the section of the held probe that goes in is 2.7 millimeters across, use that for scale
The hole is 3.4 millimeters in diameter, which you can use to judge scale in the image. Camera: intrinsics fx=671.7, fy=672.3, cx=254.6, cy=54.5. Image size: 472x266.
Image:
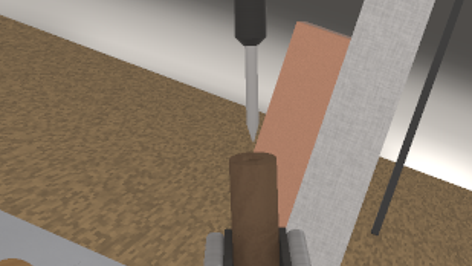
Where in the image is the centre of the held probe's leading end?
(253, 141)
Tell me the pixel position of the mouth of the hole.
(252, 158)
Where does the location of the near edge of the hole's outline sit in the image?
(252, 160)
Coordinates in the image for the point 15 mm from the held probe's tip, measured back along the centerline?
(251, 73)
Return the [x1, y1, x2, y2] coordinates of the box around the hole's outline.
[244, 156, 260, 160]
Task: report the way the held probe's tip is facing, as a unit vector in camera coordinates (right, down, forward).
[0.02, 0.99, 0.12]
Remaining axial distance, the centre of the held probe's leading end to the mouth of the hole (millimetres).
3.5 mm
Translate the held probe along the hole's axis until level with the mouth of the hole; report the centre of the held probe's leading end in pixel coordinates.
(253, 157)
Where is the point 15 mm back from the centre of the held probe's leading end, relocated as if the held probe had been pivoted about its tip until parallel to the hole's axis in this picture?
(250, 73)
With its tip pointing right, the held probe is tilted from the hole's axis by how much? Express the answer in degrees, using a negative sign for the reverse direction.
-1
